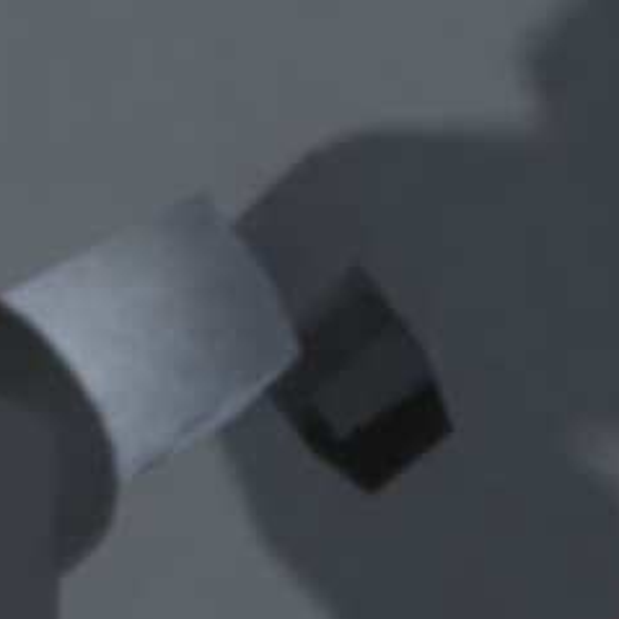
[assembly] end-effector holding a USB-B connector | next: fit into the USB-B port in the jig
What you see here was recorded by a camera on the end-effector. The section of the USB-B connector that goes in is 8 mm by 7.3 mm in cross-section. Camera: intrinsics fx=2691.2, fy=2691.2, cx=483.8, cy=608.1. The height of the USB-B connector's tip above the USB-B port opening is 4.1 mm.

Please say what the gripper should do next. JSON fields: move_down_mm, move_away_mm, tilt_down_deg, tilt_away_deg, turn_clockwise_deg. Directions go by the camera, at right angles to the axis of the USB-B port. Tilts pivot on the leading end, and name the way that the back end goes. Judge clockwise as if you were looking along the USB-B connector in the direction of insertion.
{"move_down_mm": 5.6, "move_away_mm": -0.7, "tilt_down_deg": -1, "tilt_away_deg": -5, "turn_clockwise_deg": 0}
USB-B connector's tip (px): [215, 310]
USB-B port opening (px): [356, 389]
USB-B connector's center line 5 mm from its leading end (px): [131, 359]
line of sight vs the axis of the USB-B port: 42 degrees
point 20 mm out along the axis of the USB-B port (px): [38, 588]
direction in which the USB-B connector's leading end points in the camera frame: [0.59, -0.45, 0.67]
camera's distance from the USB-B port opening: 11.2 cm
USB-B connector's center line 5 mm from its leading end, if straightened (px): [136, 354]
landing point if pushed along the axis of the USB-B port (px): [276, 277]
